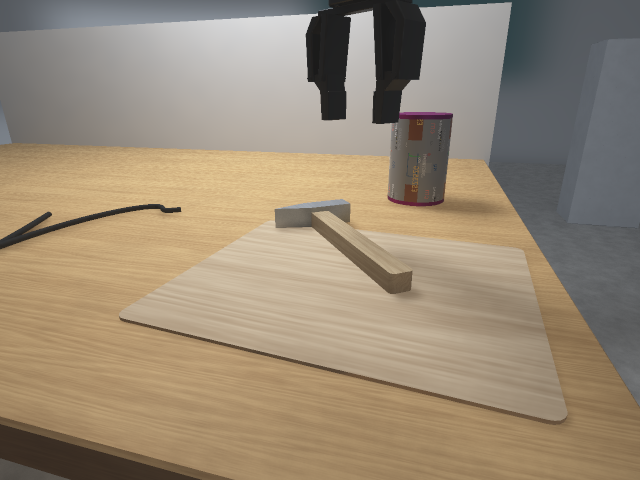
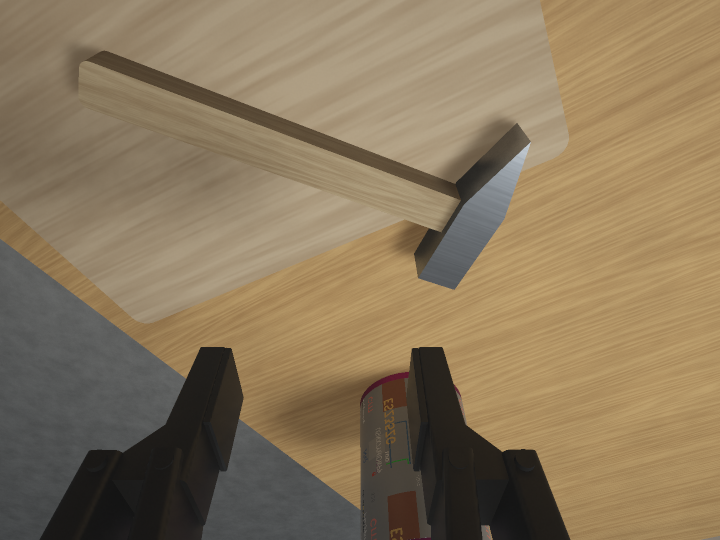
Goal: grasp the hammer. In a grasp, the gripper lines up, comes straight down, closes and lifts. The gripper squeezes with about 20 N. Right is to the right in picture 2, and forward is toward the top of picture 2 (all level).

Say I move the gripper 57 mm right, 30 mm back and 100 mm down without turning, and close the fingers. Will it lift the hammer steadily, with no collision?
Yes
